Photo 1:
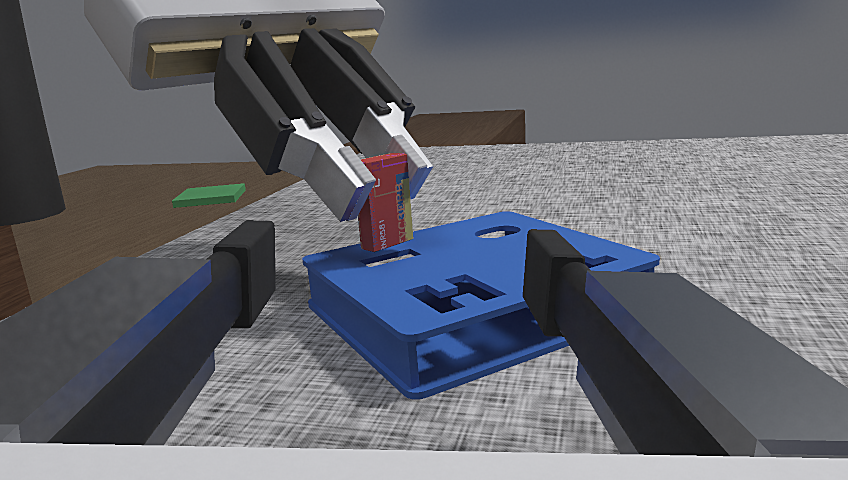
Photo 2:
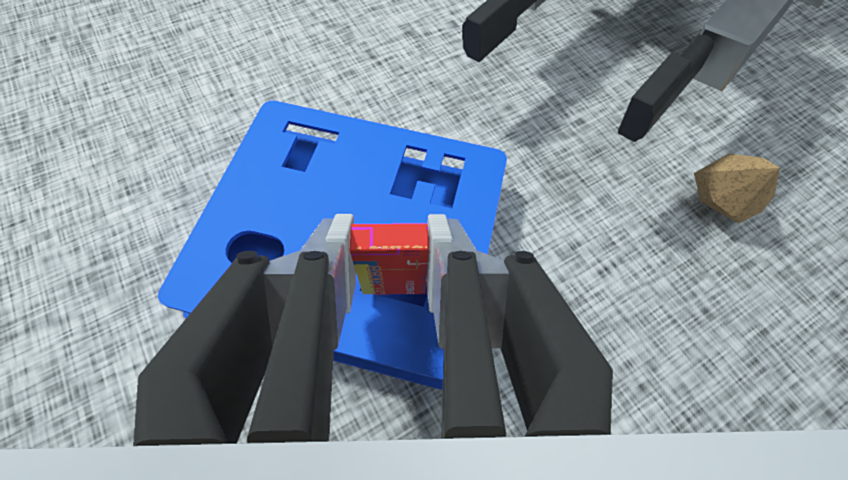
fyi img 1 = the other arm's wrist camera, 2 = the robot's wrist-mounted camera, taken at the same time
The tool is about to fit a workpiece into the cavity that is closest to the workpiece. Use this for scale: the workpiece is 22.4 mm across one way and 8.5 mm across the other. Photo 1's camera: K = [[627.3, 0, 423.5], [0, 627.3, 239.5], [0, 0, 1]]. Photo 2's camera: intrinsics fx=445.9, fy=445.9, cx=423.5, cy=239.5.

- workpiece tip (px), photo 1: (387, 244)
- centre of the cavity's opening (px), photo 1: (390, 257)
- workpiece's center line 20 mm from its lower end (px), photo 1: (383, 198)
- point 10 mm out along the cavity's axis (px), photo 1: (388, 235)
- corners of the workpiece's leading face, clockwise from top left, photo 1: (361, 249), (400, 236), (413, 239), (374, 252)
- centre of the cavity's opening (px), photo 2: (395, 285)
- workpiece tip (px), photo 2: (394, 283)
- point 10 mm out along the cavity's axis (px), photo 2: (394, 275)
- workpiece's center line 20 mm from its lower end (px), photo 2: (391, 260)
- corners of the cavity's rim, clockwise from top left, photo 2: (368, 264), (430, 280), (423, 306), (359, 290)
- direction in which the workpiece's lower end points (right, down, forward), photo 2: [-0.02, 0.45, 0.89]
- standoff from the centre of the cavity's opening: 5.6 mm
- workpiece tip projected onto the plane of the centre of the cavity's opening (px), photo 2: (394, 288)
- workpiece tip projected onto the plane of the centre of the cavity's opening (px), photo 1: (388, 256)
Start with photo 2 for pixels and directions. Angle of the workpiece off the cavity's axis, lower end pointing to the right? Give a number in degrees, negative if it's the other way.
+1
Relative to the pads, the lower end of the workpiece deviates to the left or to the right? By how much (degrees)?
2° right
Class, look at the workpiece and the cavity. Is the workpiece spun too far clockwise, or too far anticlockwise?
anticlockwise
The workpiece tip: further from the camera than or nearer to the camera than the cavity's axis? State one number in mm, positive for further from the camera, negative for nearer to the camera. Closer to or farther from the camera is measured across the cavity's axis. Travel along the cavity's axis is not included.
-1.3
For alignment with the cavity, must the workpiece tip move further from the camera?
yes
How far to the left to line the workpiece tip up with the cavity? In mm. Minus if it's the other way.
-0.4
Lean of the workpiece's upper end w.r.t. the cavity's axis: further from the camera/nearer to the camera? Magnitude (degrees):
0°
